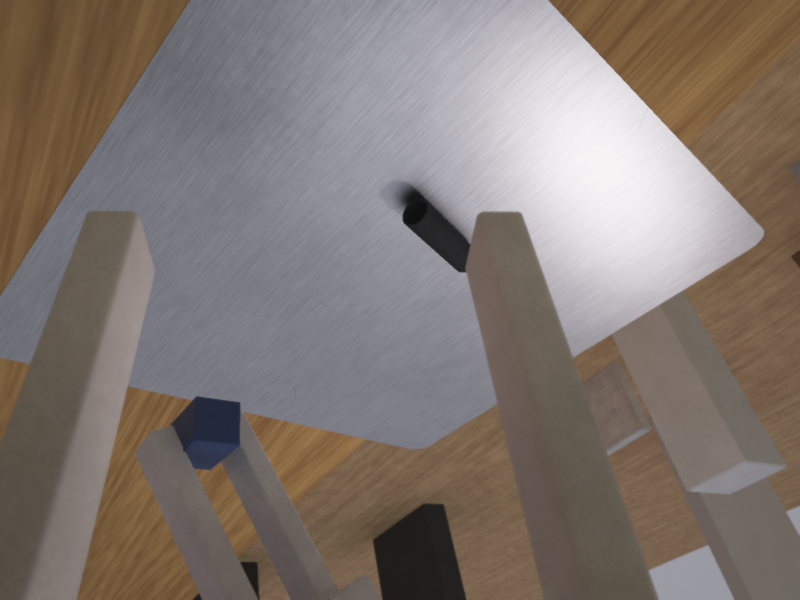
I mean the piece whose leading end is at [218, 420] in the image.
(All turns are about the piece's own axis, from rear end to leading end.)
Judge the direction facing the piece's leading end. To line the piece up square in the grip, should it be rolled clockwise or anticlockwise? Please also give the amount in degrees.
26° anticlockwise
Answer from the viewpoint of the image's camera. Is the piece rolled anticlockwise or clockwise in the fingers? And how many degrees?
26° clockwise
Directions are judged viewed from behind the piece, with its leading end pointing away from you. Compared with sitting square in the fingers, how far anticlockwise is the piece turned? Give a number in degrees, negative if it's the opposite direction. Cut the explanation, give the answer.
26
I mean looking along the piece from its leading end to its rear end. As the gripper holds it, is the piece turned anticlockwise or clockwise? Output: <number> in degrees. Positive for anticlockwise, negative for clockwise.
-26
